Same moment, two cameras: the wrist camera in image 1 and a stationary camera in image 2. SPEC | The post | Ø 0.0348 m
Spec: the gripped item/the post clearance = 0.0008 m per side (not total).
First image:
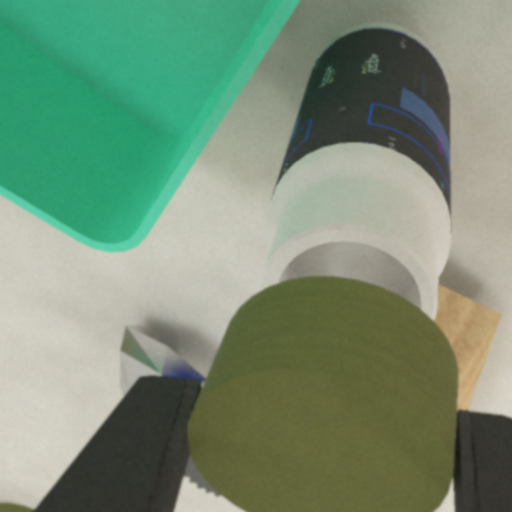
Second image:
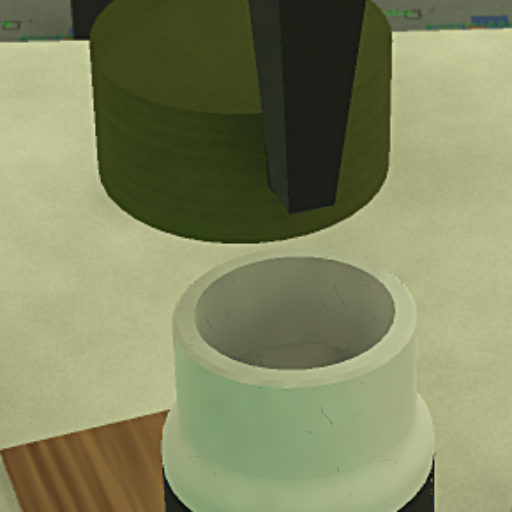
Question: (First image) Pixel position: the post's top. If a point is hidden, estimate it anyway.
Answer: (348, 304)

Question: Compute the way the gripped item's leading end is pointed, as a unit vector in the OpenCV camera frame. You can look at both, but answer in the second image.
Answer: [-0.03, 0.84, 0.54]

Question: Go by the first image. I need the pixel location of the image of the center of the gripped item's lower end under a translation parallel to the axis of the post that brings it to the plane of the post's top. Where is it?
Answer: (353, 278)

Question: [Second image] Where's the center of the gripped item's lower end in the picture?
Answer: (244, 161)

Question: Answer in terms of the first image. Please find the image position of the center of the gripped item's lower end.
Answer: (340, 373)

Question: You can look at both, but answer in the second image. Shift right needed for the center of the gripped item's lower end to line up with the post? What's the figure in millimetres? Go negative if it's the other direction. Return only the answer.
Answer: 6.2

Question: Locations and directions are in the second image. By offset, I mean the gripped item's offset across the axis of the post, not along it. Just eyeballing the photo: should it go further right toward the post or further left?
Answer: It should go further right.

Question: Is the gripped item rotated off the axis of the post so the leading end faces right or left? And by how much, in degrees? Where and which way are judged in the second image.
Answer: 0.9° left

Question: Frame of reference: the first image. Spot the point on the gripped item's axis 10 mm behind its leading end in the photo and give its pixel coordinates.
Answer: (329, 418)

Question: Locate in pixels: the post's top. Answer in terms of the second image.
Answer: (294, 310)

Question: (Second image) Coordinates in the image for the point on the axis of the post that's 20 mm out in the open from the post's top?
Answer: (291, 189)

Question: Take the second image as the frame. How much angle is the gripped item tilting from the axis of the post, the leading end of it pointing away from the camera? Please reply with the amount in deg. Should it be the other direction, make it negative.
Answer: 3.2

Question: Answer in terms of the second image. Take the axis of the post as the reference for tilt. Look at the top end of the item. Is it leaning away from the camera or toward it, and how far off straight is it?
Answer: Toward the camera, 3.2 degrees

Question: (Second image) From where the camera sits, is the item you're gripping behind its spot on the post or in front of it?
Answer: In front

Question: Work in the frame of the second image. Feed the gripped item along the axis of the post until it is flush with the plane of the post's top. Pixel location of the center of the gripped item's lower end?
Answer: (251, 318)

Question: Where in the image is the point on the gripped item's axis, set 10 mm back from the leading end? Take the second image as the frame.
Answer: (243, 97)

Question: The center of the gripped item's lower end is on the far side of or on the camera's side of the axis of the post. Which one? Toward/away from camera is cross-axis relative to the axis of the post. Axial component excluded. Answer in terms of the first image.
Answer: camera's side

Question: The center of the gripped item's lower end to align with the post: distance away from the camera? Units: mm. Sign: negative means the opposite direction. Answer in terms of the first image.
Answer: 6.4
